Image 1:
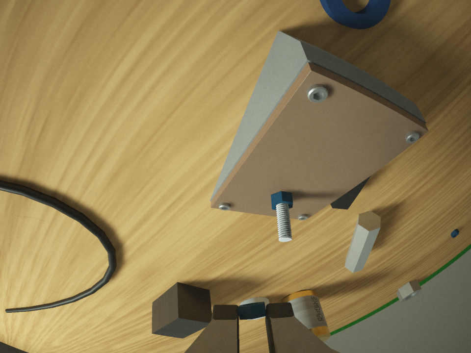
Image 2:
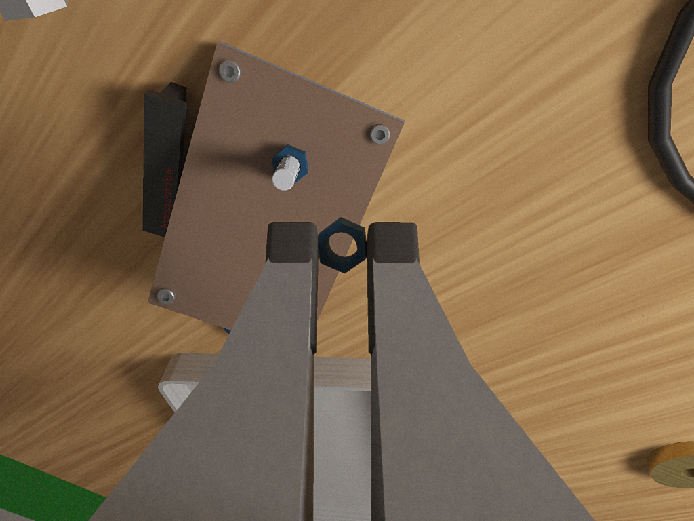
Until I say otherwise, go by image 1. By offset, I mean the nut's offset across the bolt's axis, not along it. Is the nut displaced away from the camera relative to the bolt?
No
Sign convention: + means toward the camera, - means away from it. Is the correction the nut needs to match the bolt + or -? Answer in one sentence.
The correction is -.
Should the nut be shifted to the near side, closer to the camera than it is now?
No
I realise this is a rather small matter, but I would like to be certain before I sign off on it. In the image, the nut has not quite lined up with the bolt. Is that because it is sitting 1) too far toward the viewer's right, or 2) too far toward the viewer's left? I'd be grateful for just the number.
2
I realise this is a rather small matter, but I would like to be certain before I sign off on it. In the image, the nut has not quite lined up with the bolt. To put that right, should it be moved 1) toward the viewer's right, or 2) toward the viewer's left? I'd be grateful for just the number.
1
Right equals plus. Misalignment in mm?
-15.0 mm
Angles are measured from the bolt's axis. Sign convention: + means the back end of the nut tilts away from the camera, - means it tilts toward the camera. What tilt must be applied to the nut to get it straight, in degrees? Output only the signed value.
-8
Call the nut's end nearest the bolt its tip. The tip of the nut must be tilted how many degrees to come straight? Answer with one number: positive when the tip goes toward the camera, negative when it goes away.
-8°
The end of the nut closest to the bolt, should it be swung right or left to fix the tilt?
It should be swung right.
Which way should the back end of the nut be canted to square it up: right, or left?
It should be canted left.
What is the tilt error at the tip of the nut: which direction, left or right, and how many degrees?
Left, 6°
